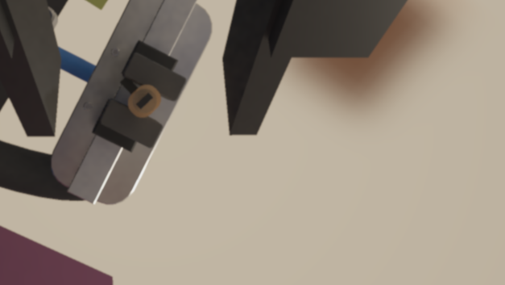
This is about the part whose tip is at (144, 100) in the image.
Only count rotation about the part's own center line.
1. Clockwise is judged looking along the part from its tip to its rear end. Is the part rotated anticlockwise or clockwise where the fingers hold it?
Clockwise

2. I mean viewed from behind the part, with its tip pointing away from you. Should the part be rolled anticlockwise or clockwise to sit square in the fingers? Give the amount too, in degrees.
Clockwise, 20°
